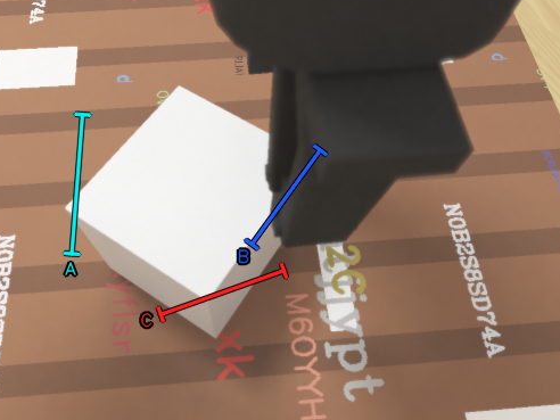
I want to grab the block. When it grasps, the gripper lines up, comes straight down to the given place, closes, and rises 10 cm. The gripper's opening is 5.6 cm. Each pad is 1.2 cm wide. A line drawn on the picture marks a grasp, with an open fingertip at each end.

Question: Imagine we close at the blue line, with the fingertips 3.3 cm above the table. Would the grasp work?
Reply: No
